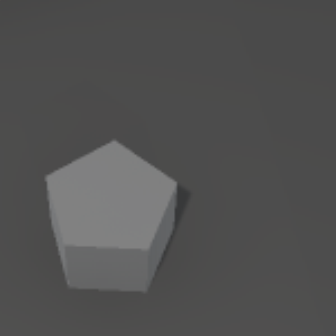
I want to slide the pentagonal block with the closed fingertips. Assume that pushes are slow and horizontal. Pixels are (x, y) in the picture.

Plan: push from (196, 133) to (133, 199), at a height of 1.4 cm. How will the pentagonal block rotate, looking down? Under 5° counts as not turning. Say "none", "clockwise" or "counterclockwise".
none
